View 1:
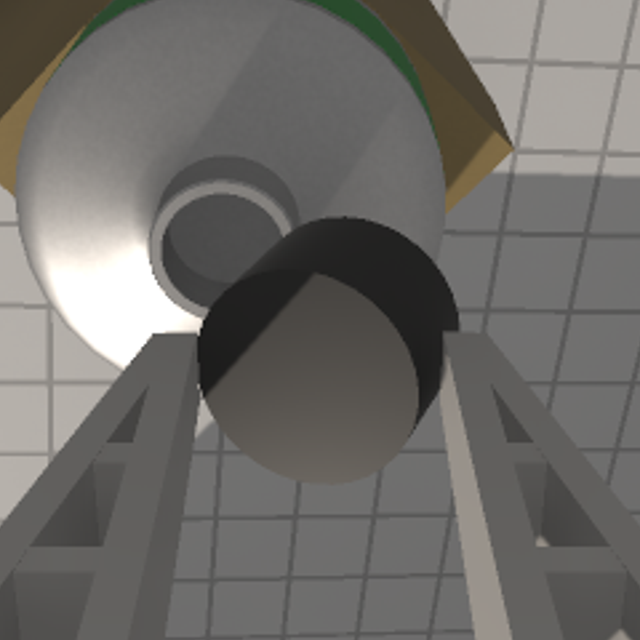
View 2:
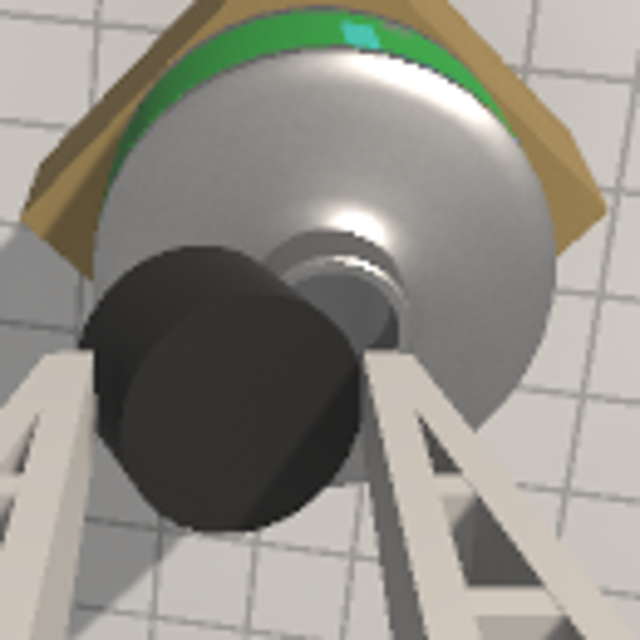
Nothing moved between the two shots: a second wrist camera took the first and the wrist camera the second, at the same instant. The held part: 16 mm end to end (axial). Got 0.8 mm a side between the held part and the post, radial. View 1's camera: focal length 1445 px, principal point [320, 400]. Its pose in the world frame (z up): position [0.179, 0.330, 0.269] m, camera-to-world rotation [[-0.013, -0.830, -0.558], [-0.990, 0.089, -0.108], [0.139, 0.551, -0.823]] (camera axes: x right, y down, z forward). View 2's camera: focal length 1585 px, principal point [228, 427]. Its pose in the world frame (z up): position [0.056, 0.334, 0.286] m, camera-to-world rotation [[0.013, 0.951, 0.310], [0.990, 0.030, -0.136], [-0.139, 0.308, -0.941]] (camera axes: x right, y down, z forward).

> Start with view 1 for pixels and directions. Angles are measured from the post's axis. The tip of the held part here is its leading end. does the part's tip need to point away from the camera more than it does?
yes

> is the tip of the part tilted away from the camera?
no

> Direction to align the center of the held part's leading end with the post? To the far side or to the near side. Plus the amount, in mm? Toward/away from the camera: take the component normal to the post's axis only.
1.9 mm to the near side

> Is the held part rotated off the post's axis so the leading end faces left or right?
right

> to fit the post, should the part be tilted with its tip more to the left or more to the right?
left
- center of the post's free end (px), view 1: [223, 253]
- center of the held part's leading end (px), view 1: [355, 319]
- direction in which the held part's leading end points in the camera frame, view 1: [0.35, -0.44, 0.83]
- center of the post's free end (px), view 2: [332, 335]
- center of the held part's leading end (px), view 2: [190, 359]
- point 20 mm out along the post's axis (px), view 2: [344, 415]
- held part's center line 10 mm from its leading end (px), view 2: [224, 395]
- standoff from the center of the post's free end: 13.0 mm
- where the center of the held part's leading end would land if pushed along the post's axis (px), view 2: [192, 310]
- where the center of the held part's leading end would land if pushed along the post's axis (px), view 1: [352, 276]
